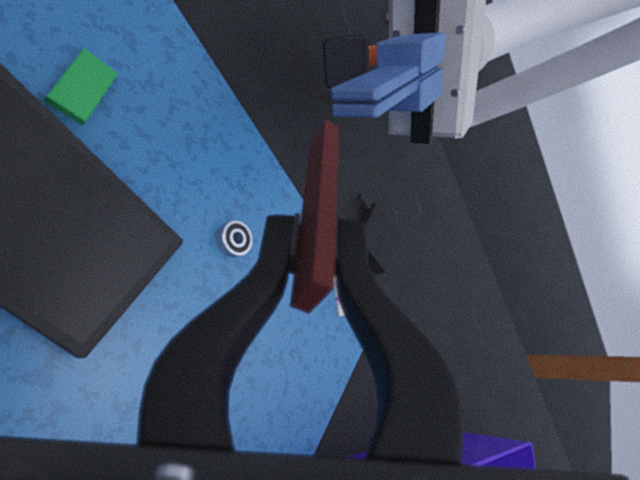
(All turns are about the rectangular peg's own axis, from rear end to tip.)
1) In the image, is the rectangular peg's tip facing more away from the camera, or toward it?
Away
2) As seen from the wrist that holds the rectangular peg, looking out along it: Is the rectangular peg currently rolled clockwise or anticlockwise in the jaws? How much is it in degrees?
Clockwise, 26°
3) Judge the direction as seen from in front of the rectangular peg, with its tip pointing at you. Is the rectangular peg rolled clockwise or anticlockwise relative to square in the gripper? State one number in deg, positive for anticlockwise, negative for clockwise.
26
